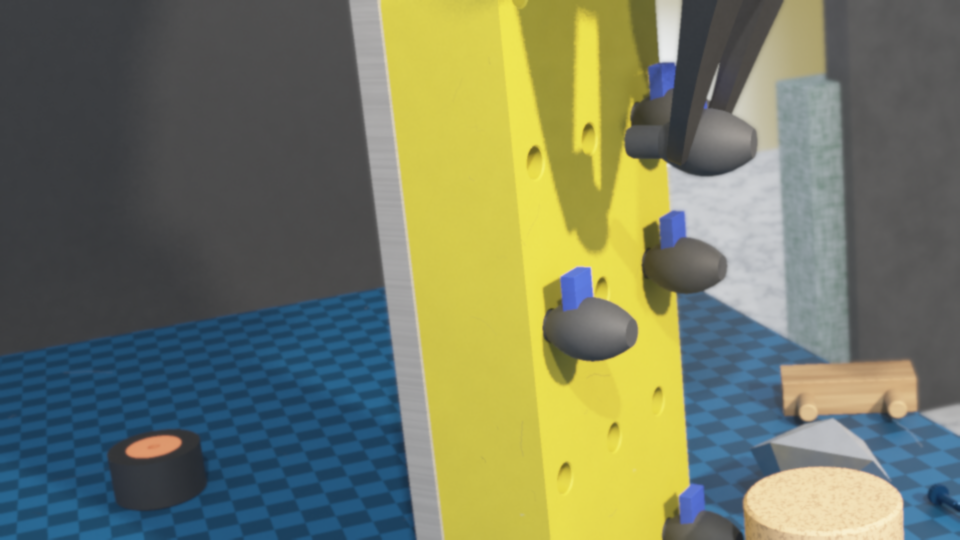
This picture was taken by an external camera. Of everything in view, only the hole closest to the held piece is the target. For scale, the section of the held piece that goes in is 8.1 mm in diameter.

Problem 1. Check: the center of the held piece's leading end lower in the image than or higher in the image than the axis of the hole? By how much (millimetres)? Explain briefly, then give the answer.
Tip at (628, 142), hole at (535, 163)
Gap along the axis ≈ 21.7 mm
Pushed straight in, it lands at (551, 141)
Its miss has a component of 22.1 px up in the image
Scale that way ≈ 4.01 px/mm
Offset = 22.1 / 4.01 = 5.5 mm
Final answer: Higher, 5.5 mm

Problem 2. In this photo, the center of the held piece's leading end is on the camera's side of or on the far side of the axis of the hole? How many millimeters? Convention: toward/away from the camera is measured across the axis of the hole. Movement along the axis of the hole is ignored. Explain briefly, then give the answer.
Tip at (628, 142), hole at (535, 163)
Gap along the axis ≈ 21.7 mm
Pushed straight in, it lands at (551, 141)
Its miss has a component of 15.4 px away from the camera
Scale that way ≈ 1.99 px/mm
Offset = 15.4 / 1.99 = 7.7 mm
Final answer: Far side, 7.7 mm

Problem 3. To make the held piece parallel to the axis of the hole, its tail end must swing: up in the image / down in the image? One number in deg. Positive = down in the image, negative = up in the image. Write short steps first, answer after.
Tip at (628, 142)
30 mm back along its center line: (750, 143)
If it were straight, that would be at (744, 143)
The difference has a component of 0.2 px up in the image
At about 4.29 px/mm, that's 0.2 / 4.29 = 0.0 mm
Its tail end leans asin(0.0 / 30) = 0° that way
Final answer: 0

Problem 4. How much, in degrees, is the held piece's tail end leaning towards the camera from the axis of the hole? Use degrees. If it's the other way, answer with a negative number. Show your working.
Tip at (628, 142)
30 mm back along its center line: (750, 143)
If it were straight, that would be at (744, 143)
The difference has a component of 6.5 px away from the camera
At about 1.61 px/mm, that's 6.5 / 1.61 = 4.0 mm
Its tail end leans asin(4.0 / 30) = 8° that way, so its tip points towards the camera
Final answer: -8

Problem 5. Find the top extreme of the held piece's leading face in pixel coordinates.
(629, 127)

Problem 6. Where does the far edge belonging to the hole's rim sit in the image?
(544, 163)

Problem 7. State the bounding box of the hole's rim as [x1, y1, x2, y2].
[527, 146, 544, 179]

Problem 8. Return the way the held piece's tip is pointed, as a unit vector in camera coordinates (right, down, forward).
[-0.91, -0.05, 0.41]
